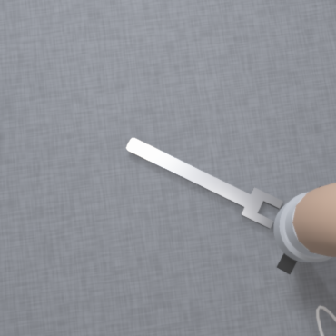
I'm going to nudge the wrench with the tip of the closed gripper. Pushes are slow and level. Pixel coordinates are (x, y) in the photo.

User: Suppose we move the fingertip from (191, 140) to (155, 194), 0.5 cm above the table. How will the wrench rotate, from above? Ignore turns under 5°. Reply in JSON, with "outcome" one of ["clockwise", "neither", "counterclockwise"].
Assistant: {"outcome": "counterclockwise"}
